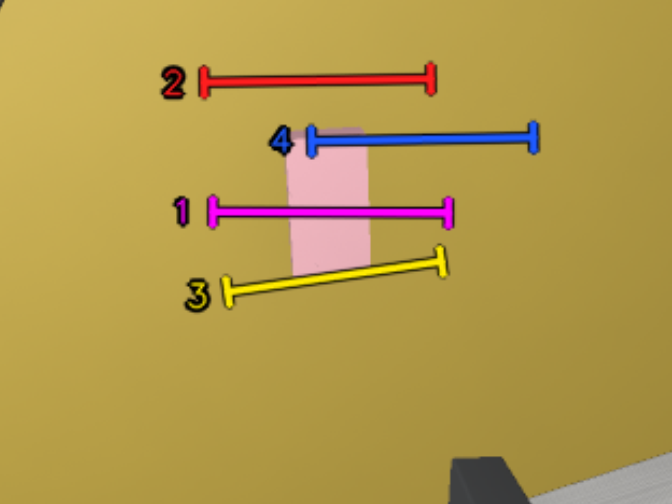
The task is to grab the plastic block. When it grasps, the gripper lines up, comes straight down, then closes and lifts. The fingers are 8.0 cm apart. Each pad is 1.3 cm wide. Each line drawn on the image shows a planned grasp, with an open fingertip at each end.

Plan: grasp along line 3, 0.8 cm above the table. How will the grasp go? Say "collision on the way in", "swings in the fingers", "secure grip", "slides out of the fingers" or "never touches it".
secure grip
